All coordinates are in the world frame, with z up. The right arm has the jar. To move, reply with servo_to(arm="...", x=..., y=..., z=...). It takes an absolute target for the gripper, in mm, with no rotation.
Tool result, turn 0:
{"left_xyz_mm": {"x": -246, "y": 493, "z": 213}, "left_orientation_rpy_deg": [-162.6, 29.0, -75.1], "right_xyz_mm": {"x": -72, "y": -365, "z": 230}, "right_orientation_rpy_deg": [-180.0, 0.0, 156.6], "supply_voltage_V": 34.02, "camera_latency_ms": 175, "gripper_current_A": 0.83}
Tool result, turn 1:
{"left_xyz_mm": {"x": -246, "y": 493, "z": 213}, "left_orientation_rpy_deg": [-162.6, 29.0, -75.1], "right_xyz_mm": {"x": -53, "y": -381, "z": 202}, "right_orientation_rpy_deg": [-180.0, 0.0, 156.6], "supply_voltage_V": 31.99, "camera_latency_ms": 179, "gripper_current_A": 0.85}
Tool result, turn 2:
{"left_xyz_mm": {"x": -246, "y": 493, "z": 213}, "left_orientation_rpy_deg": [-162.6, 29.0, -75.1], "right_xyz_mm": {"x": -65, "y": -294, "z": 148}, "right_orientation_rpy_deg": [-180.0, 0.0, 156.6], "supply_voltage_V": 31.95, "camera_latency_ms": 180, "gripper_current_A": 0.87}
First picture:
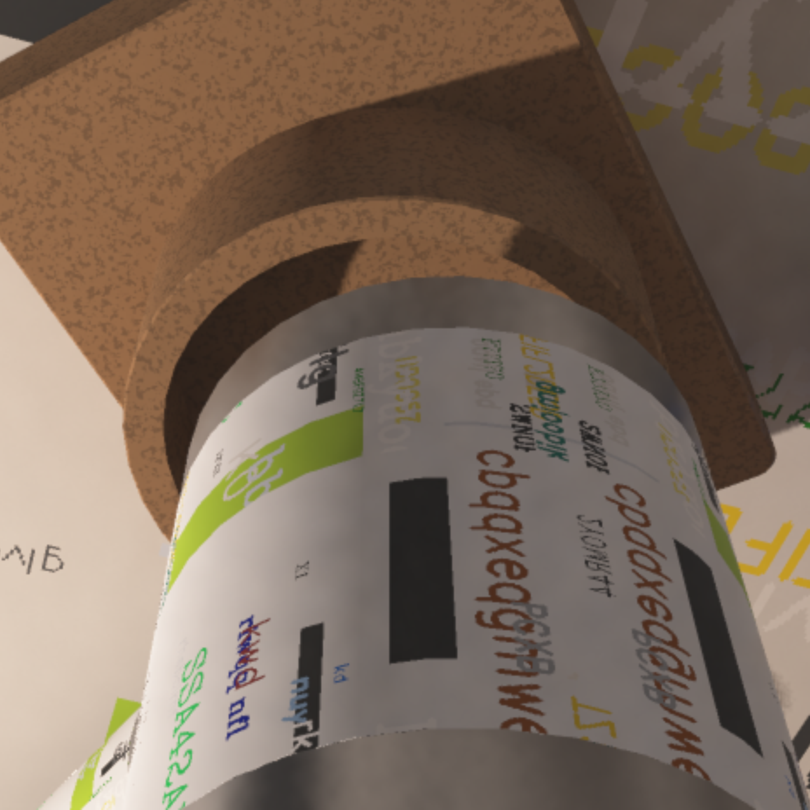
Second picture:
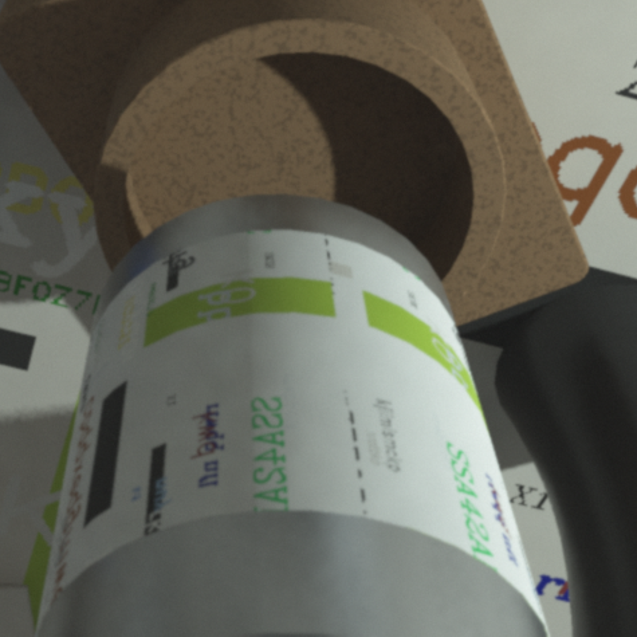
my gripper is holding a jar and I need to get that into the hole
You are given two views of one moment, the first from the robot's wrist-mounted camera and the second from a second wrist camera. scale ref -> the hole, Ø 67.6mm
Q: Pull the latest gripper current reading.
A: 0.87 A
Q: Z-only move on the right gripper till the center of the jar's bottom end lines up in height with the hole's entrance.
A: servo_to(arm="right", x=-65, y=-294, z=123)
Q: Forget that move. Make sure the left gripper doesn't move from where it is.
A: servo_to(arm="left", x=-246, y=493, z=213)
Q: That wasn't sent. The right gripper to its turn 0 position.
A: servo_to(arm="right", x=-72, y=-365, z=230)
